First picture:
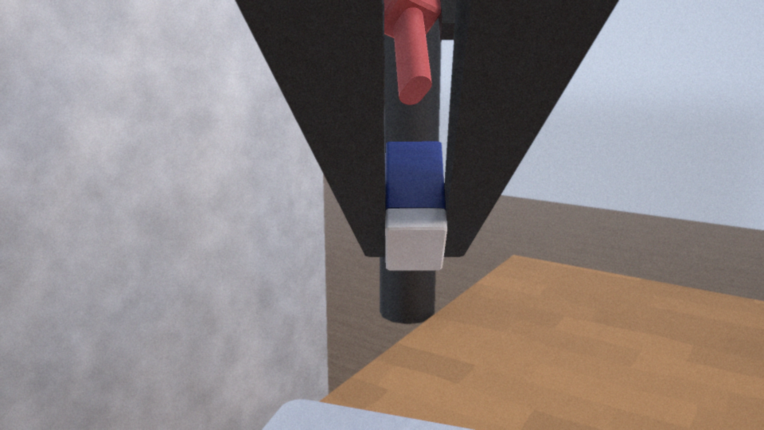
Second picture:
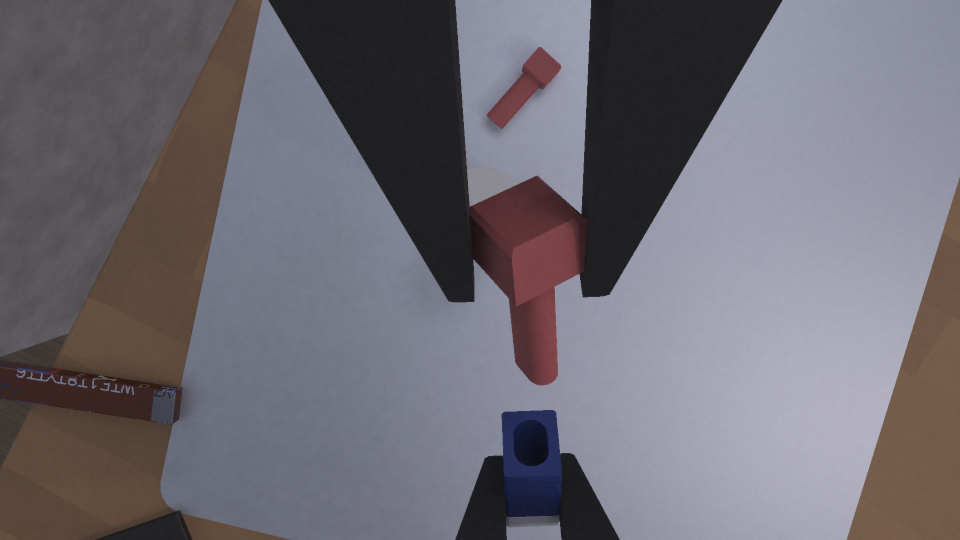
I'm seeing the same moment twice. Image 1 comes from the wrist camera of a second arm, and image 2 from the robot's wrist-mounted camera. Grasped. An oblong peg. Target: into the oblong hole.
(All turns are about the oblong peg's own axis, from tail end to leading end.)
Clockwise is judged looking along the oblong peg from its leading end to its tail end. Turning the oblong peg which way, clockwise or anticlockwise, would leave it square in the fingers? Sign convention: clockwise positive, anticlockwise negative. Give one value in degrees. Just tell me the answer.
-30
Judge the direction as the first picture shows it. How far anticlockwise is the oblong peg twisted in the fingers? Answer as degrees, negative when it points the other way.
-30
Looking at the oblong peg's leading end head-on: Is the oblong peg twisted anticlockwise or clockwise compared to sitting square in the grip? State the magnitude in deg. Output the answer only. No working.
30° clockwise
